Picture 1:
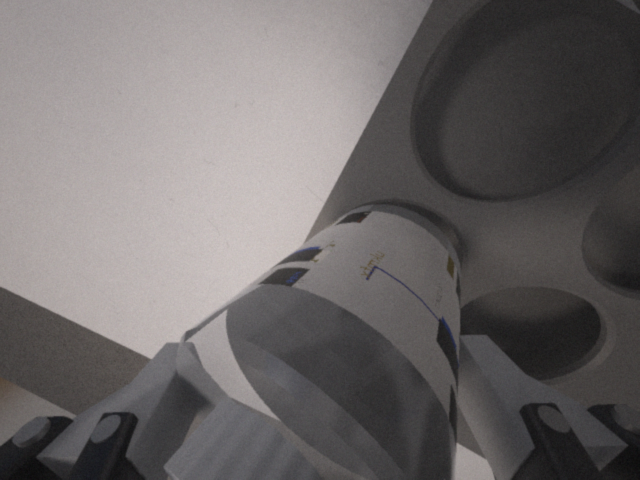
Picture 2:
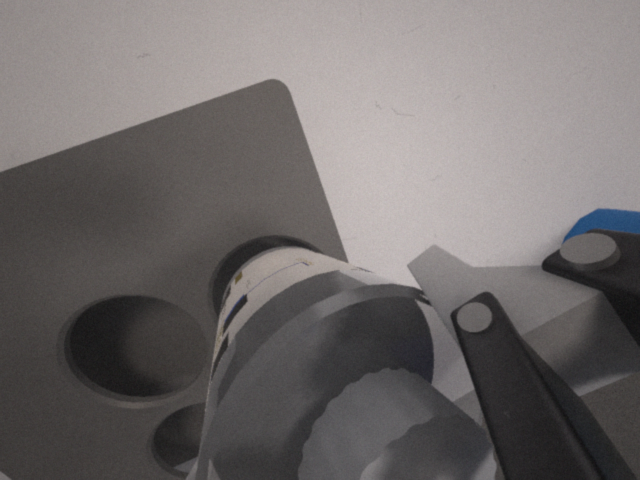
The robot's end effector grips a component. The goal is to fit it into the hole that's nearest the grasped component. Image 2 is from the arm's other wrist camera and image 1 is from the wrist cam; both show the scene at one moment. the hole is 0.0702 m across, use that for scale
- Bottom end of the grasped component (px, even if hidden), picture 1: (383, 267)
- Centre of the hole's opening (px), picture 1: (388, 266)
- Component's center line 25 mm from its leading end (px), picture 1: (366, 297)
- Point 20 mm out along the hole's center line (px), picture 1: (389, 290)
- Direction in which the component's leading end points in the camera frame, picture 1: [0.49, -0.39, 0.78]
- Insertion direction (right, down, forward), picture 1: [0.25, -0.44, 0.86]
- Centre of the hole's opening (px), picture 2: (277, 298)
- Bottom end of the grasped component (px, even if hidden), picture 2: (286, 306)
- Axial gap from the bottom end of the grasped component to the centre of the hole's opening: 8.2 mm
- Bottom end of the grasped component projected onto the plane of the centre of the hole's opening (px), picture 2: (286, 298)
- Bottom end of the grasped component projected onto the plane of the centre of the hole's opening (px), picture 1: (383, 259)

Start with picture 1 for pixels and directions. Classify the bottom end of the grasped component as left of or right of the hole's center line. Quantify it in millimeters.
2.5 mm left

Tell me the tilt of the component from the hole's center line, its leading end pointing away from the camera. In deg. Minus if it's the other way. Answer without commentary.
2

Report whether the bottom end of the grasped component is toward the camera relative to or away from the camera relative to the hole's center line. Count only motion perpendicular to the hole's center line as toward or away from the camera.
Toward

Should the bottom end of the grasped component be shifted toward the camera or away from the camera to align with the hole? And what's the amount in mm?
4.6 mm away

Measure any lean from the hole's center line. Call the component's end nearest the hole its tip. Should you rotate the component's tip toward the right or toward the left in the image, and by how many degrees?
Toward the left, 15°

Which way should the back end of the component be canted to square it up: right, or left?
It should be canted right.
